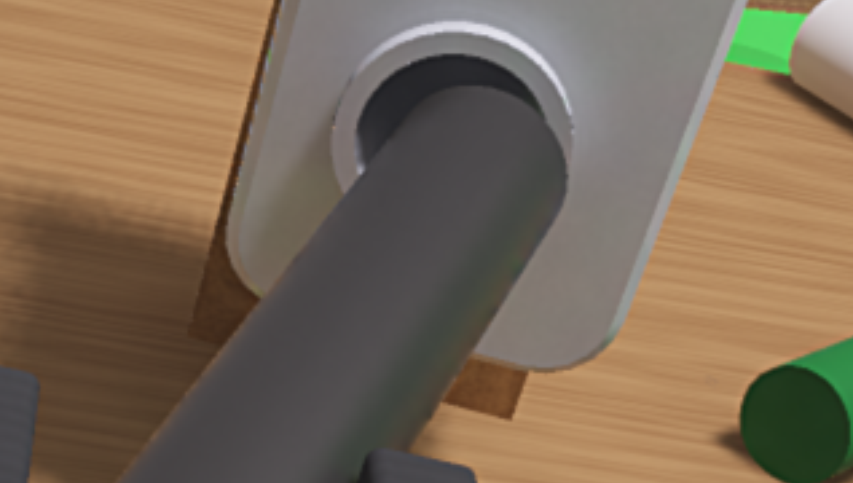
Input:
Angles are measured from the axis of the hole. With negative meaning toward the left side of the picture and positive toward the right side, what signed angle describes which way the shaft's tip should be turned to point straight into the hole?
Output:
-17°
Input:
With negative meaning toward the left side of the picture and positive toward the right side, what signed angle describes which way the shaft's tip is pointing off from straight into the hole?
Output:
+17°
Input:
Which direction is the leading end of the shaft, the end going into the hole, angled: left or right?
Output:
right
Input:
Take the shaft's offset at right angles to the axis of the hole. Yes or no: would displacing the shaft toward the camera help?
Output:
Yes
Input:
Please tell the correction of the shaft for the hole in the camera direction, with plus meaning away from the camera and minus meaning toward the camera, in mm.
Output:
-1.0 mm
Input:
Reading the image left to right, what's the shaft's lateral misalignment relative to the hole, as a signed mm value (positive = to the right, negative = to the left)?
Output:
+2.3 mm
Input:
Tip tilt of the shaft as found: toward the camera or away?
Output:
As found, the tip is tilted 4° toward the camera.
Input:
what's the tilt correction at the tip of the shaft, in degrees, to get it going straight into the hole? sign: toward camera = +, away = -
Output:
-4°
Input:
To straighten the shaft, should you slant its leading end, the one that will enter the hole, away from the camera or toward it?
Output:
away
